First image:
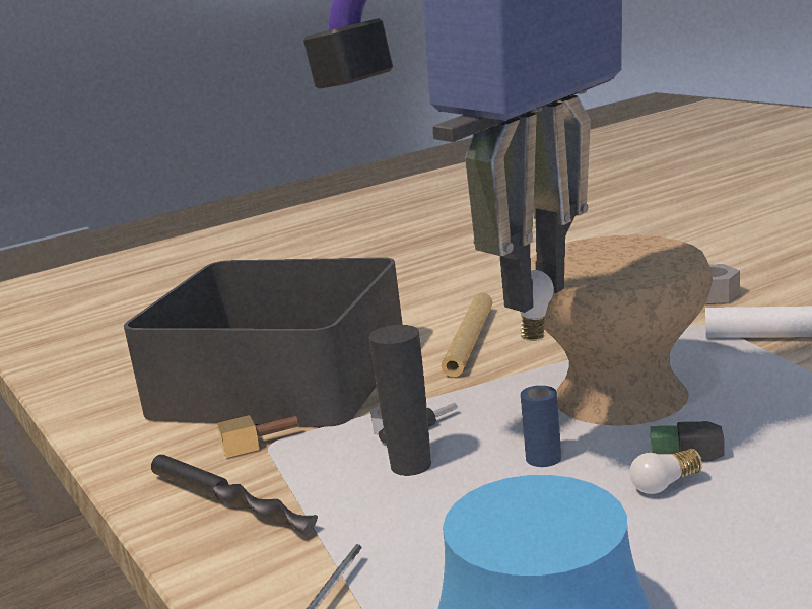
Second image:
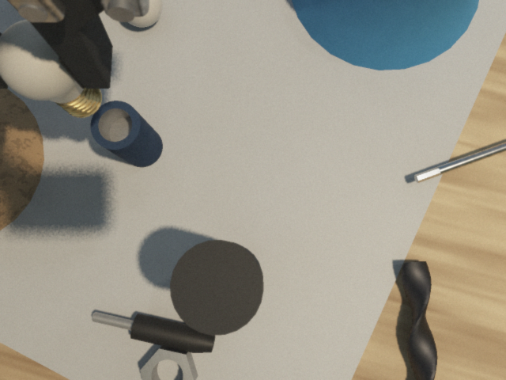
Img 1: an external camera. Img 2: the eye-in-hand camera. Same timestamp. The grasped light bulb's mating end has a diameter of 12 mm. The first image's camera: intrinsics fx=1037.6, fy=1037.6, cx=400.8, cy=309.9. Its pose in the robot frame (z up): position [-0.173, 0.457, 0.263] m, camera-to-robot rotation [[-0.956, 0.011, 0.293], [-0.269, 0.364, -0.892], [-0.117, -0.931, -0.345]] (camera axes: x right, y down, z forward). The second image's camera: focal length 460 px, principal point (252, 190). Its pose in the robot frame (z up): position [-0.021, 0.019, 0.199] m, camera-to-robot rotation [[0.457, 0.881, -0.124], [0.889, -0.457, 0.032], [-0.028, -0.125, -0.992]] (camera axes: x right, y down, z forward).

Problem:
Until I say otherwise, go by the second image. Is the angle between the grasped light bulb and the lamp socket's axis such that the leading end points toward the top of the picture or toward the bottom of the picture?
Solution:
Down
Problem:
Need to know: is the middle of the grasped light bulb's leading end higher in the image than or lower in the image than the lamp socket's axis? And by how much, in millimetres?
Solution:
0.7 mm lower
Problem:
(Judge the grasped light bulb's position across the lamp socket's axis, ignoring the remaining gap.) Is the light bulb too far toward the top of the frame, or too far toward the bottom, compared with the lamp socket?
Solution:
Too far toward the bottom
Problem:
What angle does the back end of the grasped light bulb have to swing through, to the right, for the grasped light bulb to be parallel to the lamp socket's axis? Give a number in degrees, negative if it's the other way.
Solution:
3.2
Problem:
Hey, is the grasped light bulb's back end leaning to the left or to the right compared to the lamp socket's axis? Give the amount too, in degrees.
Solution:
3.2° left
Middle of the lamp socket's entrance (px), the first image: (538, 392)
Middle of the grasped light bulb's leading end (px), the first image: (532, 336)
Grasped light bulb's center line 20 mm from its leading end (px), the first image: (533, 298)
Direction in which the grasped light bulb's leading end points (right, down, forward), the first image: [0.02, 0.93, 0.36]
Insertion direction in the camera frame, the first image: [0.12, 0.93, 0.35]
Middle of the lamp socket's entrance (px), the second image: (115, 124)
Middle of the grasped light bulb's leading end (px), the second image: (83, 99)
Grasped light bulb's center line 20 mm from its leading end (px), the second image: (49, 69)
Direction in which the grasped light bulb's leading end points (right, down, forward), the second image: [0.08, 0.20, 0.98]
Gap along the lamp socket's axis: 30.6 mm
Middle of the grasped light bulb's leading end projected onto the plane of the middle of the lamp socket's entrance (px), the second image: (116, 126)
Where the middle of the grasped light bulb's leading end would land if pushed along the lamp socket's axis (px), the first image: (536, 393)
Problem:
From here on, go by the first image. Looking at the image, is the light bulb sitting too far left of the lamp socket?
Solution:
Yes
